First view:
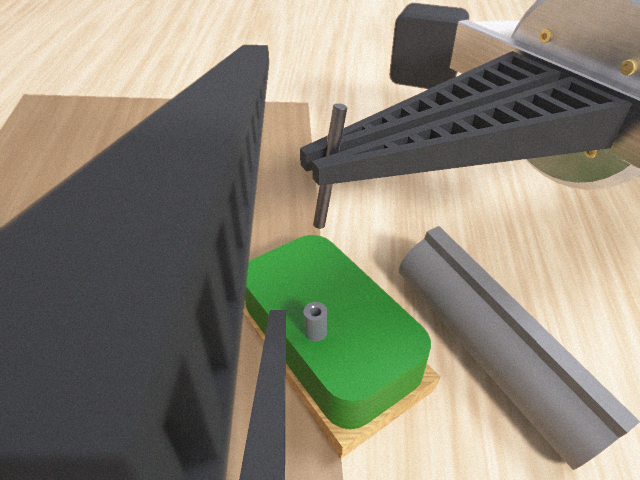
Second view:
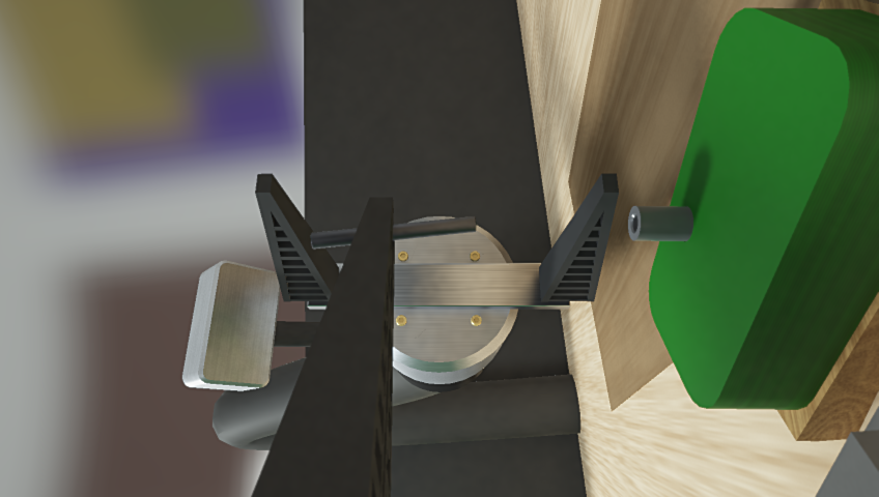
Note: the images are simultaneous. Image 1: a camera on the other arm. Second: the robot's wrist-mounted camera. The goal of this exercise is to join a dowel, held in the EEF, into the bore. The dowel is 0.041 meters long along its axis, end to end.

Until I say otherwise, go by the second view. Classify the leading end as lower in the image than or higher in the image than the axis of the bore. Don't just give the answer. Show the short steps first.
Leading end at (475, 224), bore at (634, 223)
Gap along the axis ≈ 41.6 mm
Pushed straight in, it lands at (637, 226)
Its miss has a component of 2.8 px down in the image
Scale that way ≈ 3.87 px/mm
Offset = 2.8 / 3.87 = 0.7 mm
Final answer: lower
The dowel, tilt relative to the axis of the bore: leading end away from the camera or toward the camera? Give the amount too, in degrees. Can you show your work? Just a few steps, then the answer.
If it were straight, the dowel would be seen about 87° from end-on
It's seen about 80° from end-on
Its rear end leans 87 - 80 = 7° toward the camera, so its leading end points away from the camera
Final answer: away, 7°
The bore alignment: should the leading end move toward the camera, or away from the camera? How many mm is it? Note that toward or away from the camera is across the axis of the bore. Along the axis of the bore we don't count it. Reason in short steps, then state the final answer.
The second view: leading end at (475, 224), bore at (634, 223)
The first view: leading end at (319, 225), bore at (315, 311)
Let g be the gap along the axis, d the offset away from the second view's camera, and s the offset downward in the second view
s ≈ 0.7 mm
In the second view it looks 38.3 mm out along the axis: 0.94 g + 0.34 d = 38.3
In the first view it looks 27.8 mm out along the axis: 0.63 g - 0.7 d - 0.32 s = 27.8
Solving: g = 41.7 mm, d = -2.5 mm
Final answer: away, 2.5 mm
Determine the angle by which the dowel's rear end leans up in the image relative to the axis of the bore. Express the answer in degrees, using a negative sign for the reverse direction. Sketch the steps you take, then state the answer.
Leading end at (475, 224)
30 mm back along its center line: (357, 236)
If it were straight, that would be at (358, 222)
The difference has a component of 13.5 px down in the image
At about 3.94 px/mm, that's 13.5 / 3.94 = 3.4 mm
Its rear end leans asin(3.4 / 30) = 7° that way, so its leading end points up in the image
Final answer: -7
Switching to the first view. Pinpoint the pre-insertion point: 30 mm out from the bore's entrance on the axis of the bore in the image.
(314, 255)
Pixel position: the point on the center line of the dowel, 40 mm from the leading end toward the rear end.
(339, 110)
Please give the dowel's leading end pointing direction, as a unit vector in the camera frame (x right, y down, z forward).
[-0.14, 0.77, 0.62]
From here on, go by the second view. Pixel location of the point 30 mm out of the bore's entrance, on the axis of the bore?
(519, 221)
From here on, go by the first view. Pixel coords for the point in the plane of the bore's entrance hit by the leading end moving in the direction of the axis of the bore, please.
(319, 307)
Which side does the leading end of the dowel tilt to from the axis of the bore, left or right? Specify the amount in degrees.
left, 9°
